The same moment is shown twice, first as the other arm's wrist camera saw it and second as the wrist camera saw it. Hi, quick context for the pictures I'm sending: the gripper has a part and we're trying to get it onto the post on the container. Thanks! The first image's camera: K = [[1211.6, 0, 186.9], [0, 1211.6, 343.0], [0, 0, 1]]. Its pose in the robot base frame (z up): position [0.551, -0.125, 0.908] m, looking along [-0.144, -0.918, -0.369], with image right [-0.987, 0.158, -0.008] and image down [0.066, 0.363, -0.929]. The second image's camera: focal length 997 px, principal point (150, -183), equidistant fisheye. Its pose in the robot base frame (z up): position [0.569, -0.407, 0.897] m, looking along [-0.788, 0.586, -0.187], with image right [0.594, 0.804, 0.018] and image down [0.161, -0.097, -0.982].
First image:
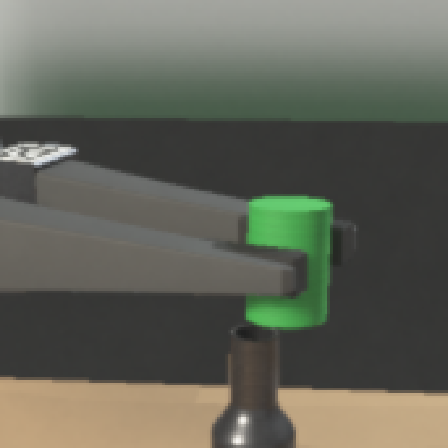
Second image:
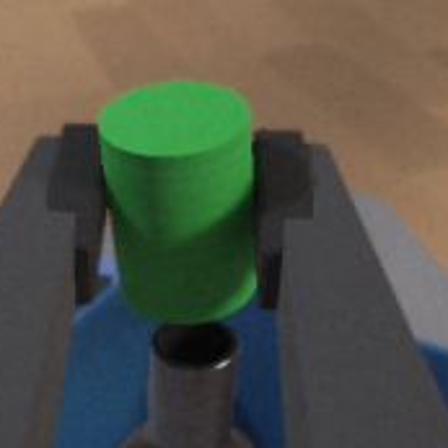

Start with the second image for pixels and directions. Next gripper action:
Swing the part's top 5.6° right and 2.1° away from the camera, pivoting on its lower end. Move the part 0.001 m right and 0.006 m toward the camera. Then guide it straight on.
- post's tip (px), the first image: (254, 332)
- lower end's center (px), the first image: (286, 318)
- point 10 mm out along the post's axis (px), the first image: (255, 286)
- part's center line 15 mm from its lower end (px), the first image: (288, 244)
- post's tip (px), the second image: (195, 341)
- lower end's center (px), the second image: (188, 281)
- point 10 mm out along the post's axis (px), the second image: (198, 274)
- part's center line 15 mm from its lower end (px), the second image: (179, 179)
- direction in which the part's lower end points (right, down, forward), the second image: [0.08, 0.97, 0.22]
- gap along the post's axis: 0.004 m
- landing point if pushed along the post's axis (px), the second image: (186, 306)
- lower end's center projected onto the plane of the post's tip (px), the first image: (285, 336)

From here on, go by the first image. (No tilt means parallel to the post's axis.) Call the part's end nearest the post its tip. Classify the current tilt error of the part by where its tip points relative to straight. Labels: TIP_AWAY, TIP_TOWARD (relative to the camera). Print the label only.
TIP_TOWARD
